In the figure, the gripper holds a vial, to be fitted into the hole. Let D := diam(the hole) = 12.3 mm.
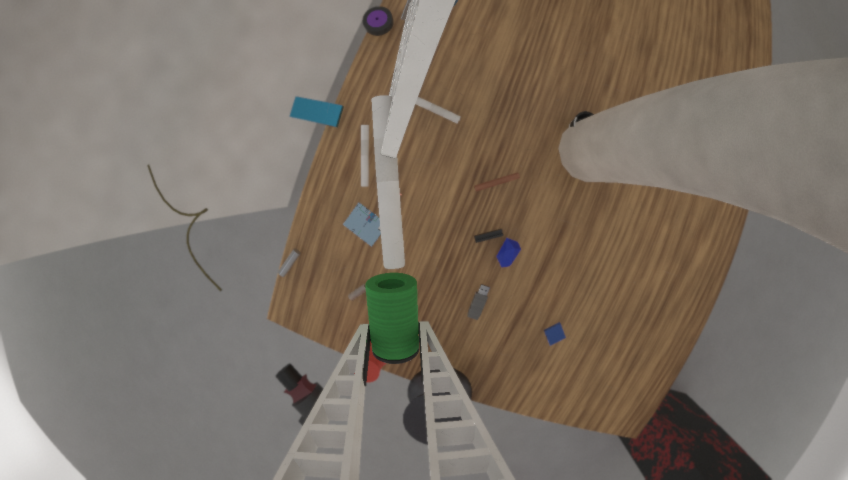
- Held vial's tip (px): (394, 266)
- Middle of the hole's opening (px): (391, 282)
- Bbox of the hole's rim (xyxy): [377, 276, 404, 287]
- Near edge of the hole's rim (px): (391, 287)
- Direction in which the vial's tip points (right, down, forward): [0.07, 0.99, 0.13]
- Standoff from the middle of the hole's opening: 7.3 mm
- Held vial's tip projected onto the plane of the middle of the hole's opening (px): (395, 281)
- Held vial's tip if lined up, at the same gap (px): (390, 267)
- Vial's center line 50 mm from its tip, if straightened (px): (389, 152)

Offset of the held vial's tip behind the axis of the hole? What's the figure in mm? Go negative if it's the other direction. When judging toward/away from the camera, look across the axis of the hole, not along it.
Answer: 0.1

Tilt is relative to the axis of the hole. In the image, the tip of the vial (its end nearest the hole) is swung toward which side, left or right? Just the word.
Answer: right

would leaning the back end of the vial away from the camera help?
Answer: no

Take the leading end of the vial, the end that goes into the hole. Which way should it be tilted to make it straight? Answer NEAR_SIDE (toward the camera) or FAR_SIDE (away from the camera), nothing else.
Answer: FAR_SIDE
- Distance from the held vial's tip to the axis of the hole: 2.0 mm
